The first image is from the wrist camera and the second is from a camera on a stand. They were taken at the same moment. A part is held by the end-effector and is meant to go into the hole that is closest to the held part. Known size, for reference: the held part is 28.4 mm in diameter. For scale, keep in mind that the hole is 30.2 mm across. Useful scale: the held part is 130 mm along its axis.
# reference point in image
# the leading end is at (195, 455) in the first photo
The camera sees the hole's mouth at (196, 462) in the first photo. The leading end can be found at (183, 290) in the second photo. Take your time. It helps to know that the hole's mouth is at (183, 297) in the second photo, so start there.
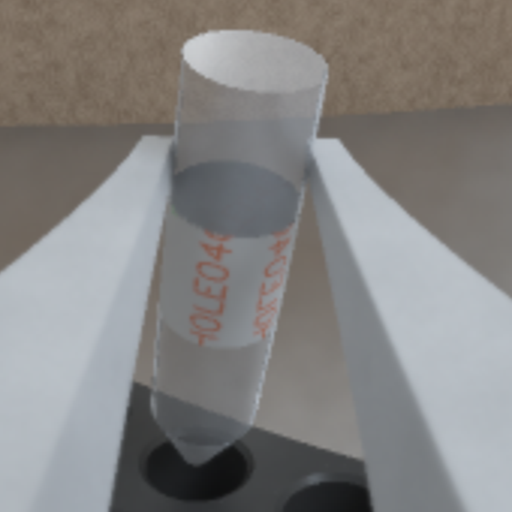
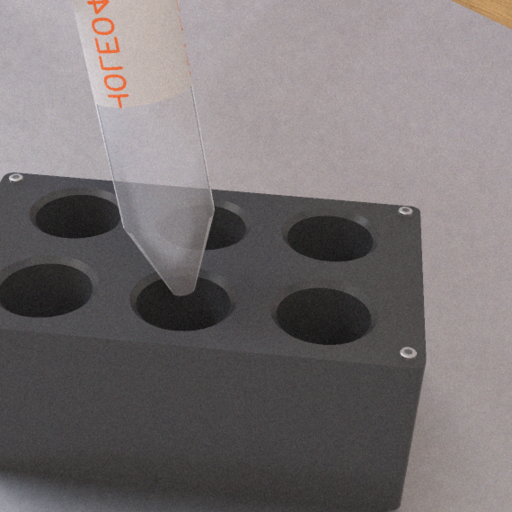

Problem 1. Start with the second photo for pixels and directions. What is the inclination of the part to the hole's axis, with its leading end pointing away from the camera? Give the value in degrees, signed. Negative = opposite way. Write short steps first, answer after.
If it were straight, the part would be seen about 54° from end-on
It's seen about 64° from end-on
Its top leans 64 - 54 = 10° away from the camera, so its leading end points toward the camera
So: -10

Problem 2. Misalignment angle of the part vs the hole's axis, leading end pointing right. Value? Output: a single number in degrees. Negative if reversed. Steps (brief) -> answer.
Leading end at (183, 290)
50 mm back along its center line: (153, 140)
If it were straight, that would be at (182, 149)
The difference has a component of 29.9 px left
At about 3.45 px/mm, that's 29.9 / 3.45 = 8.7 mm
Its top leans asin(8.7 / 50) = 10° that way, so its leading end points right
So: 10
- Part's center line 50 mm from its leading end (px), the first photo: (212, 347)
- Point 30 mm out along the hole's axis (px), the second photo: (183, 217)
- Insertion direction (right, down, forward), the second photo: [-0.03, 0.79, 0.61]
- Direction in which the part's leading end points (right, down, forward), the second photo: [0.15, 0.87, 0.48]
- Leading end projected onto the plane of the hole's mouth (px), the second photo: (183, 297)
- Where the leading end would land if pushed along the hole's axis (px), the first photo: (195, 462)

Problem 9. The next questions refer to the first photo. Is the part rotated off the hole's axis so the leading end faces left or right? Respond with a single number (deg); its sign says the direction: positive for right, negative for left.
-5

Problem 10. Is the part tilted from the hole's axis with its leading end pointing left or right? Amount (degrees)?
Left, 5°
